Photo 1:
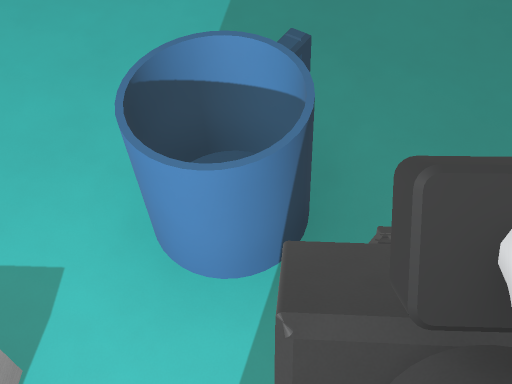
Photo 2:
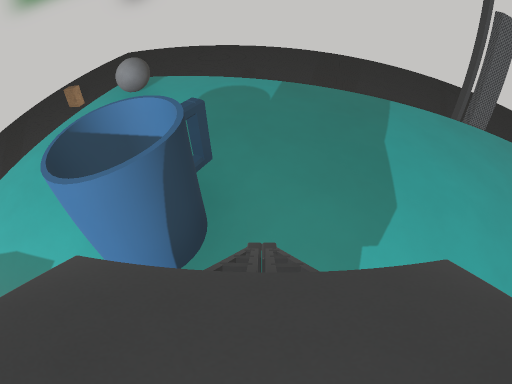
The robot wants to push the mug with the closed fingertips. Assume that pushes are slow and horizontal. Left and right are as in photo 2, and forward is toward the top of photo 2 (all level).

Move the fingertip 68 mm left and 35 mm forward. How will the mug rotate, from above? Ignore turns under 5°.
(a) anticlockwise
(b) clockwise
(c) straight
c

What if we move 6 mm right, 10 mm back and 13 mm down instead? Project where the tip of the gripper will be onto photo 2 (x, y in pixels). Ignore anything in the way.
(271, 284)

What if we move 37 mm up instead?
(262, 215)
